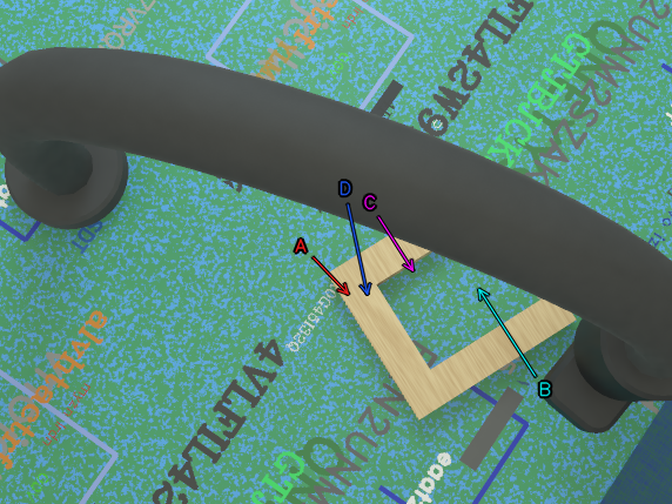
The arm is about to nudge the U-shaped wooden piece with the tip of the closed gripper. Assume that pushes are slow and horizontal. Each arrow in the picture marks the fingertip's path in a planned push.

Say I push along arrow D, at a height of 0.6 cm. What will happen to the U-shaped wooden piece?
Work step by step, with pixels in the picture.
The push goes from (347, 204) to (367, 293).
In the picture, it goes mostly down.
The center of mass is at (437, 306).
The push's line passes left of the center of mass.
Pushing down, left of the center of mass, turns it counterclockwise.
Answer: It slides, and turns counterclockwise by about 15° (seen from above).
